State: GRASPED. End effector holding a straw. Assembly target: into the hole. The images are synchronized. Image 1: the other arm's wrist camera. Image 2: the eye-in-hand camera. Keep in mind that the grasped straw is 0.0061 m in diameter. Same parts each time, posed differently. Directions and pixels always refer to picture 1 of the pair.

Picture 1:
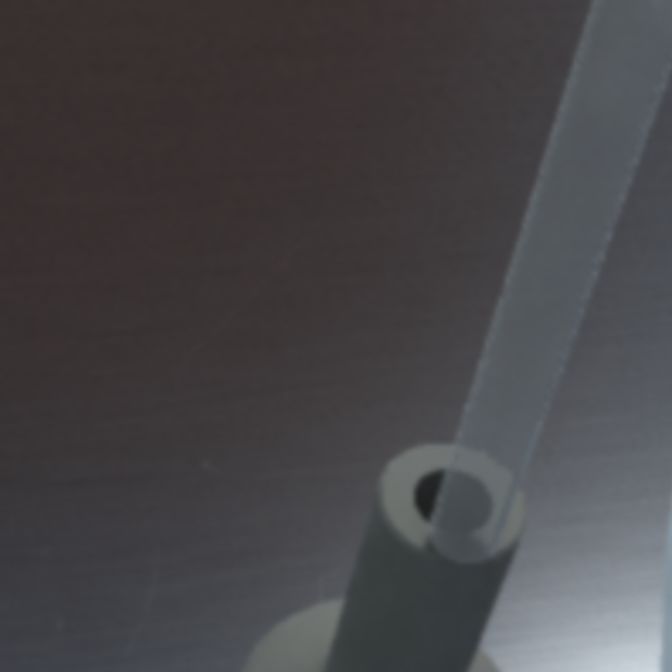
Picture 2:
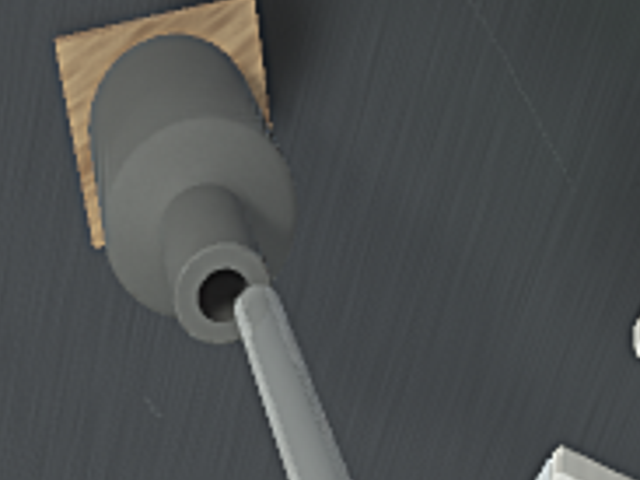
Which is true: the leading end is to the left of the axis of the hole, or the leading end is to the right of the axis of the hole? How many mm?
1.8 mm right

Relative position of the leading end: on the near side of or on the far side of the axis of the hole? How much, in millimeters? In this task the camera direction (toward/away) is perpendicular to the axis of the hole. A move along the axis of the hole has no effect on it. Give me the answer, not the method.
4.3 mm to the near side
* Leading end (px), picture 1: [464, 534]
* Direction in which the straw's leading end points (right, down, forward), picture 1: [-0.12, 0.61, 0.79]

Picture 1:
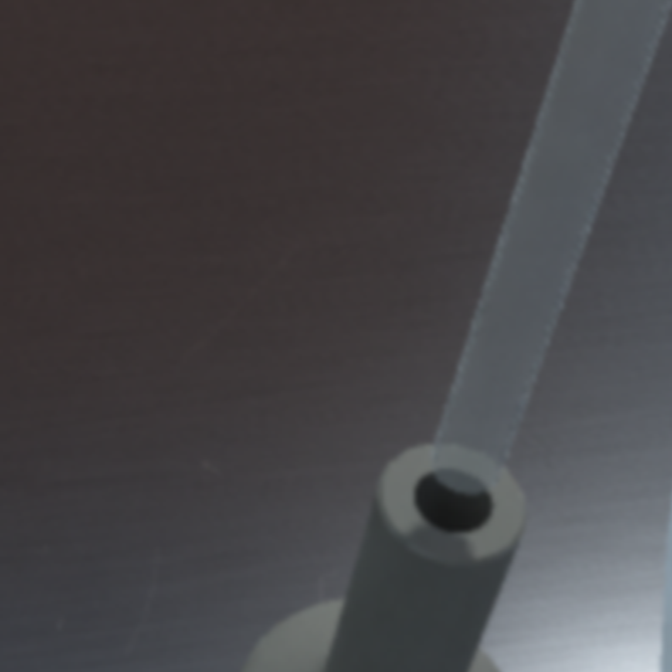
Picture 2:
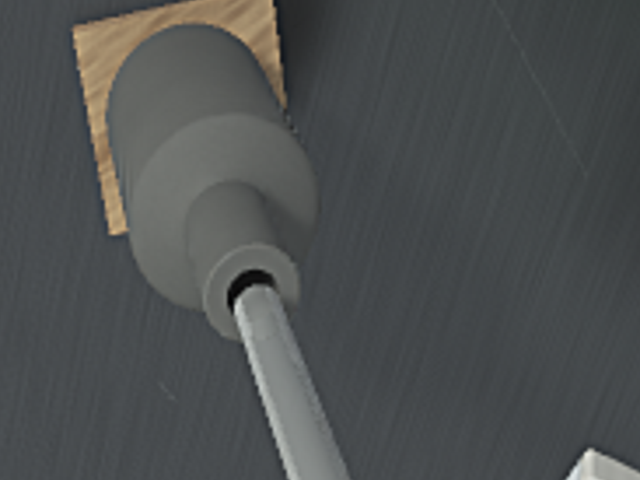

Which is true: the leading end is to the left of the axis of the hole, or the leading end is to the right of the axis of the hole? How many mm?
0.0 mm

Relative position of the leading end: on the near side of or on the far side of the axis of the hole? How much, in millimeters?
0.0 mm
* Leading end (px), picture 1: [465, 465]
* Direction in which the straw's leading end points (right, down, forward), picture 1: [-0.14, 0.62, 0.77]

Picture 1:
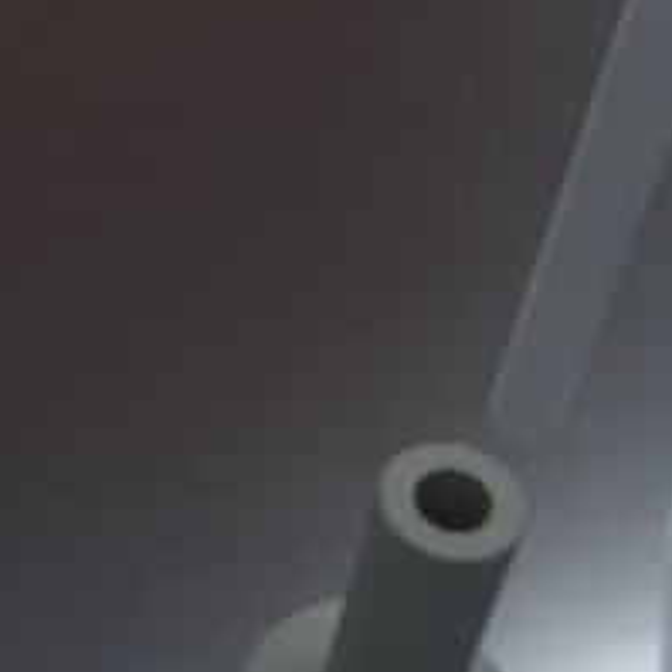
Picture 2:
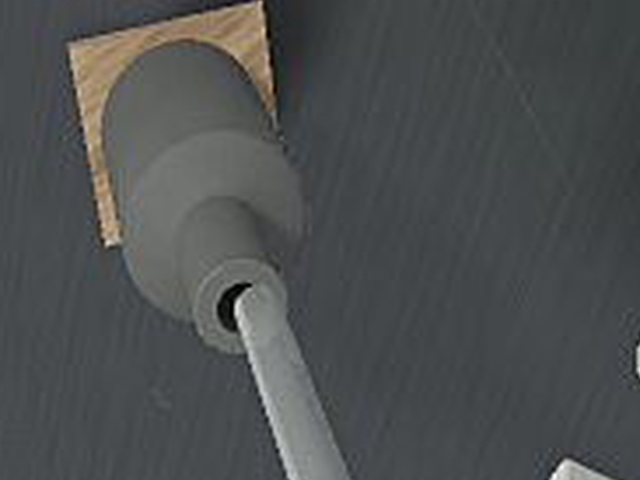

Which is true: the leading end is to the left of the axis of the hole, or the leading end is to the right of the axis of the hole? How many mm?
3.3 mm right

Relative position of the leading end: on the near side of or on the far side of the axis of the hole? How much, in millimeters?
2.1 mm to the far side
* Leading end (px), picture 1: [524, 413]
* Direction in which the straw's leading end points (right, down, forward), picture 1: [-0.14, 0.62, 0.77]
